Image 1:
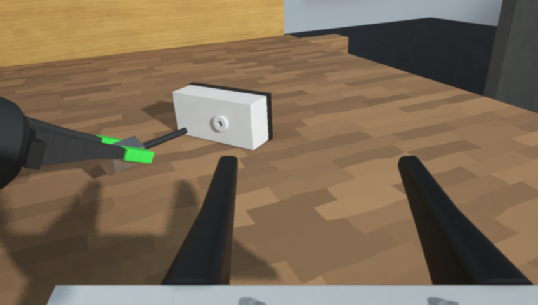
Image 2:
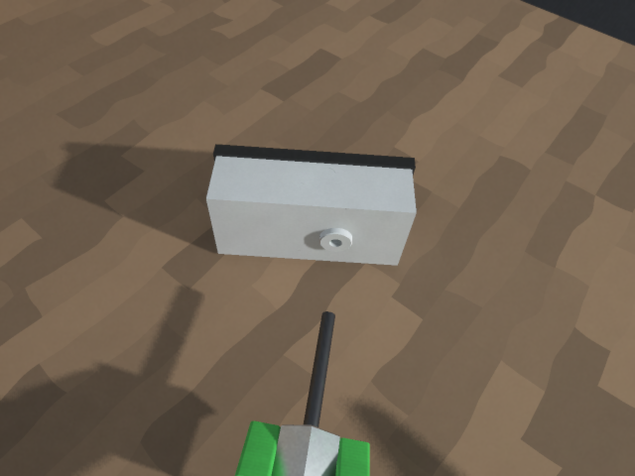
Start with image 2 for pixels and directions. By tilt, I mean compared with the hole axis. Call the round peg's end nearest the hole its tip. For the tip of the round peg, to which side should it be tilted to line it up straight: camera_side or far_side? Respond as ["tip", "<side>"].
["tip", "camera_side"]
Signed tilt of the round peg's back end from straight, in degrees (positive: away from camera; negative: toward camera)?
-2°
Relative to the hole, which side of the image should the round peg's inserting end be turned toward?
Left
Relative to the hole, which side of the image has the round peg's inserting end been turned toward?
Right
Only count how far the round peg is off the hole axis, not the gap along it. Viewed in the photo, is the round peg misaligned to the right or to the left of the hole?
Left
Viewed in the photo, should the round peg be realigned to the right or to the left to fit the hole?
Right
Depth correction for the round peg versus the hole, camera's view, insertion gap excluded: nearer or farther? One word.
farther
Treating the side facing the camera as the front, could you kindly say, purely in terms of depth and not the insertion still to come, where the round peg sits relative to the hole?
In front of it
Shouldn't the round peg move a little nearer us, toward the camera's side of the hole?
No
